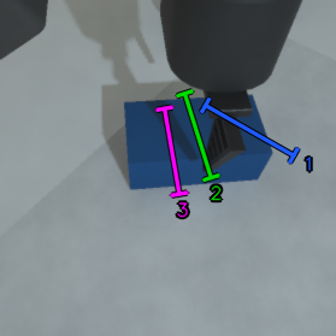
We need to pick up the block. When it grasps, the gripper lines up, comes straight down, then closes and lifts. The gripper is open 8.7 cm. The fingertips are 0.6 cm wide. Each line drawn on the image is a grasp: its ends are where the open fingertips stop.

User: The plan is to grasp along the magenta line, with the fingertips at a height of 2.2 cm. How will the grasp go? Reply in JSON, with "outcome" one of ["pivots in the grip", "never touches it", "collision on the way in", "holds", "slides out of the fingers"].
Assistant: {"outcome": "holds"}
